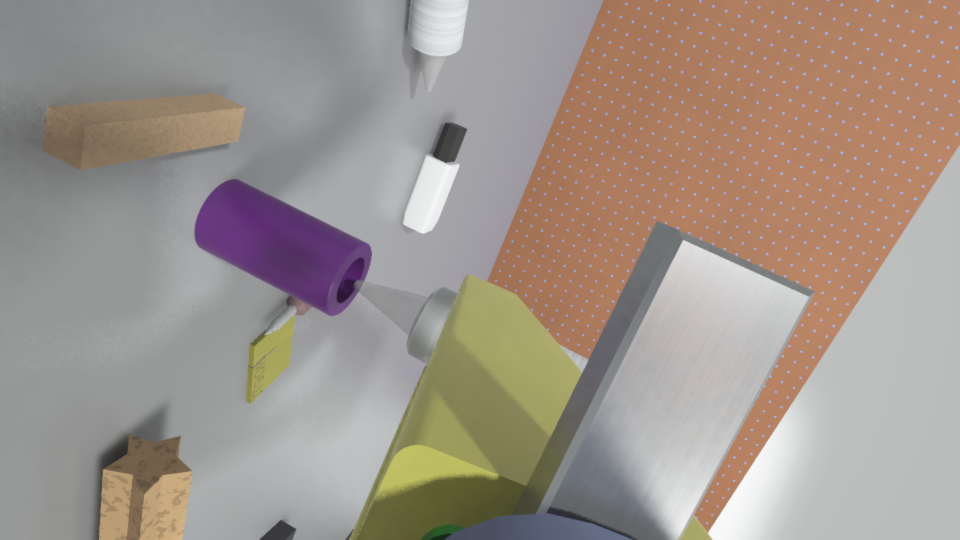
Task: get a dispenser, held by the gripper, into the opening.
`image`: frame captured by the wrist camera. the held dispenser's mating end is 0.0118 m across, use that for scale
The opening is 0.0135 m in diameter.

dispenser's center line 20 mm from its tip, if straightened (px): [422, 317]
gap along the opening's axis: 0.20 cm
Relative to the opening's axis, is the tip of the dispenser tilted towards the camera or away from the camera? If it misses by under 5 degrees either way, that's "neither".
neither
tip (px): [356, 283]
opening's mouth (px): [350, 280]
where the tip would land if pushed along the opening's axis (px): [349, 280]
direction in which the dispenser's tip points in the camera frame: [-0.88, -0.44, 0.18]
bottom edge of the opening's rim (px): [338, 303]
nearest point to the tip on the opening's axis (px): [357, 283]
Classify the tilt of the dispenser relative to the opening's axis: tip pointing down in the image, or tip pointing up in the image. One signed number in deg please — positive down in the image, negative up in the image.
0
